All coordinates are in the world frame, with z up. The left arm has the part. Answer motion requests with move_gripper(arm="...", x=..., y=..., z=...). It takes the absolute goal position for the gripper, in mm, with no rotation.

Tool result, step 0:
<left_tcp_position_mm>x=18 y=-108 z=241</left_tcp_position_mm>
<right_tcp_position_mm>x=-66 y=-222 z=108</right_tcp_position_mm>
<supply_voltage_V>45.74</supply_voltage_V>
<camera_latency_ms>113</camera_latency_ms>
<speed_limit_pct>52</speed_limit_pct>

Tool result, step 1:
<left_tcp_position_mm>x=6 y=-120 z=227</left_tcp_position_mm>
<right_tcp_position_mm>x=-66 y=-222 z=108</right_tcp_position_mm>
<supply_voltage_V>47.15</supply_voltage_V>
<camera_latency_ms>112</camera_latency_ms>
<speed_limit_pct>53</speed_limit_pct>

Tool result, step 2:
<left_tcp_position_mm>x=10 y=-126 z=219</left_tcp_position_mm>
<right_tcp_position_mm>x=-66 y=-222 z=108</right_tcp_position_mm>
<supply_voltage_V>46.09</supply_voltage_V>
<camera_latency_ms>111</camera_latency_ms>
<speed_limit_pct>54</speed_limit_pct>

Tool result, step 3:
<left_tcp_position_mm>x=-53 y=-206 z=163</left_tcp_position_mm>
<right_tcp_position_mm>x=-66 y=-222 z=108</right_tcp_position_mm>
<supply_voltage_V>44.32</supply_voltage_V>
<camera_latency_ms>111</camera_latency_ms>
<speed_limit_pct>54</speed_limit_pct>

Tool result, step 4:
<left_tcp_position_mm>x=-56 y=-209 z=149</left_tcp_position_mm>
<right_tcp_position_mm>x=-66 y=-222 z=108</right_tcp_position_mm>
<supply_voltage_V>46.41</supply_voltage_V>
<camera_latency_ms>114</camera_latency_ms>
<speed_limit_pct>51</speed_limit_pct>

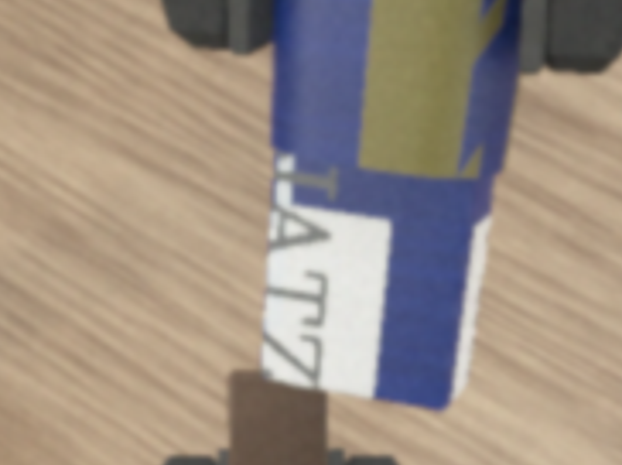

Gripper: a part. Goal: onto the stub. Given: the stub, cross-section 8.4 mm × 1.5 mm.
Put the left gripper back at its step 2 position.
move_gripper(arm="left", x=10, y=-126, z=219)
